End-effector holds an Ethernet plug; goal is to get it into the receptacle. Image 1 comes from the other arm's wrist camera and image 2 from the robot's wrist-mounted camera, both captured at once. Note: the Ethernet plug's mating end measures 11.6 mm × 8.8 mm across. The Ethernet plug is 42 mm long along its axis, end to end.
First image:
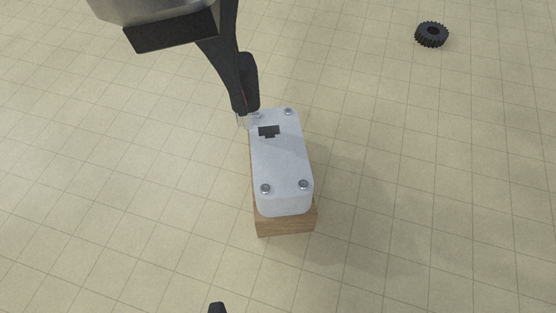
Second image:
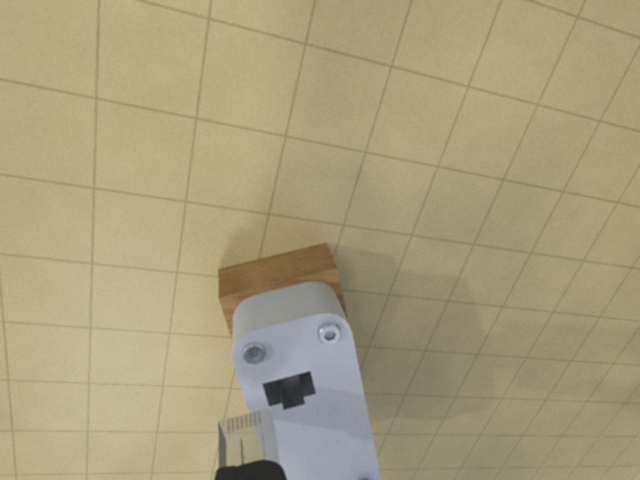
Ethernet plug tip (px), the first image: (248, 121)
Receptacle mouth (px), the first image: (269, 130)
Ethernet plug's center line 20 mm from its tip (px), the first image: (244, 96)
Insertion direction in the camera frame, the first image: [0.04, 0.62, 0.78]
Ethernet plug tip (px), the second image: (247, 422)
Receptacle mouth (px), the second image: (289, 388)
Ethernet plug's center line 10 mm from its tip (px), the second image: (249, 461)
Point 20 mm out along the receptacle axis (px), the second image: (299, 449)
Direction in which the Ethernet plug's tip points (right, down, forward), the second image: [-0.19, -0.49, 0.85]
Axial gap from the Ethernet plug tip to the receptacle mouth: 8 mm
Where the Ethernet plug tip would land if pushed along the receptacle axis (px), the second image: (246, 398)
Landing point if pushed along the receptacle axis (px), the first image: (249, 131)

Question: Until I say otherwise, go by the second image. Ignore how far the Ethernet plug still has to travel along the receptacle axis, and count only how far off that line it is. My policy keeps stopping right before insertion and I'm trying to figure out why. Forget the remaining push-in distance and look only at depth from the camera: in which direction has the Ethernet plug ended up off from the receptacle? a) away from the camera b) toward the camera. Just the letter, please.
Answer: a

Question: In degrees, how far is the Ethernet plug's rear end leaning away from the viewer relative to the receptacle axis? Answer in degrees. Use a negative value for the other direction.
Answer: 9

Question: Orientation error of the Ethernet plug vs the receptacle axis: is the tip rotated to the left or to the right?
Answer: Left

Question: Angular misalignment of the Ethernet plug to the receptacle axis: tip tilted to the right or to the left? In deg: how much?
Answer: 2 deg left

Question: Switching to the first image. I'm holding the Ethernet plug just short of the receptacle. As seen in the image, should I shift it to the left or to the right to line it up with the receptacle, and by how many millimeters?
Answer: To the right, 11 mm
